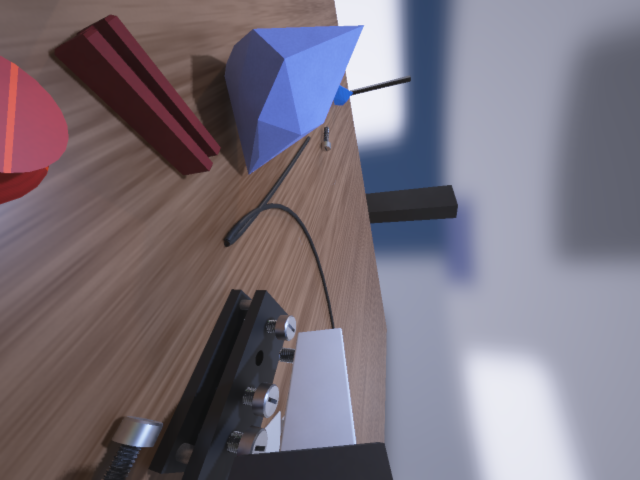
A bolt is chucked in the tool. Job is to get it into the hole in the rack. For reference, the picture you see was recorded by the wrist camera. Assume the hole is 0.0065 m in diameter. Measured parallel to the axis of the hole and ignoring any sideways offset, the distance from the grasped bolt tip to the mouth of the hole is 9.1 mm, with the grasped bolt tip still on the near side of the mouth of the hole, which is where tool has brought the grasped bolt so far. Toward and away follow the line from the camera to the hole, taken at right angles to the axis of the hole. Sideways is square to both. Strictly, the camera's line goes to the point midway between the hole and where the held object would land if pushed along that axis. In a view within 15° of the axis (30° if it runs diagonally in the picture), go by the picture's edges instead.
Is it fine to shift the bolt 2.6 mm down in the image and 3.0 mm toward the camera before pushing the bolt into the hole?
Yes. It's already straight, so go ahead.
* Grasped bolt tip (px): [281, 354]
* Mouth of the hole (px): [259, 358]
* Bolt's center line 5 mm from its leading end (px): [291, 355]
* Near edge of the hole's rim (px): [255, 357]
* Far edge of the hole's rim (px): [263, 358]
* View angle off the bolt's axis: 63°
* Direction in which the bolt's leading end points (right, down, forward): [-0.95, 0.04, 0.32]
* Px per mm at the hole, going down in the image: 2.5
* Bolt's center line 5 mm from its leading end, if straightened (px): [291, 355]
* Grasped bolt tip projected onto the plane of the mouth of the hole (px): [264, 352]
